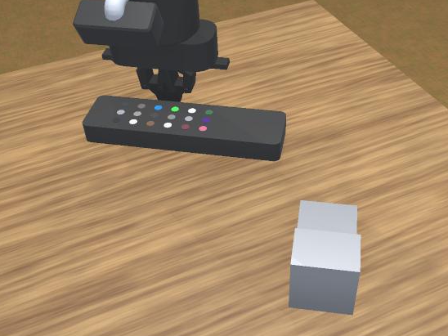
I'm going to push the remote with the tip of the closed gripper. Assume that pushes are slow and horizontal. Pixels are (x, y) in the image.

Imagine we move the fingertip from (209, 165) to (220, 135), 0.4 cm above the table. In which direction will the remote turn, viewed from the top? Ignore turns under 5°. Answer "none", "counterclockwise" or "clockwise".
counterclockwise
